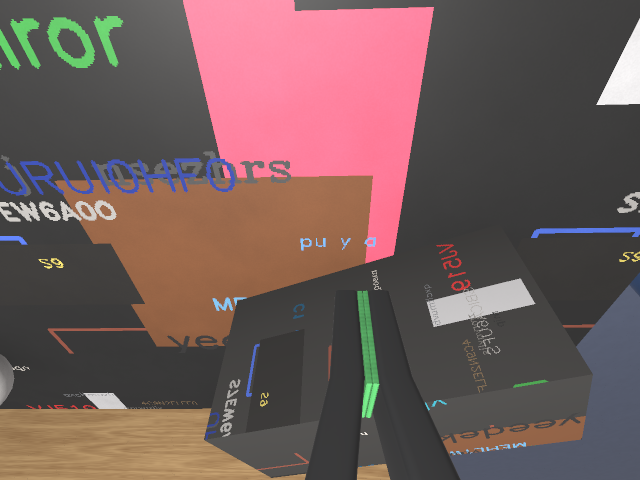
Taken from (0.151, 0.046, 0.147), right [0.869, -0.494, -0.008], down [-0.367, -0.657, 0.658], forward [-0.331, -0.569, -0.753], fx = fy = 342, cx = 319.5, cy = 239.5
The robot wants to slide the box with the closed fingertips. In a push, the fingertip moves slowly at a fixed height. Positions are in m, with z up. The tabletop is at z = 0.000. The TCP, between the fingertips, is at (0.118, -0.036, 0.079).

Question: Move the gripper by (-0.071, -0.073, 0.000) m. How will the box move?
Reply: It slides, and turns counterclockwise by about 20° (seen from above).

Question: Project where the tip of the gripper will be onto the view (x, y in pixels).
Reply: (293, 429)

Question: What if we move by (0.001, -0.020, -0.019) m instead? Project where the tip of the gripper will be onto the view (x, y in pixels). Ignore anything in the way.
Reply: (379, 298)

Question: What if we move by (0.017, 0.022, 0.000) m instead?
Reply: (383, 245)
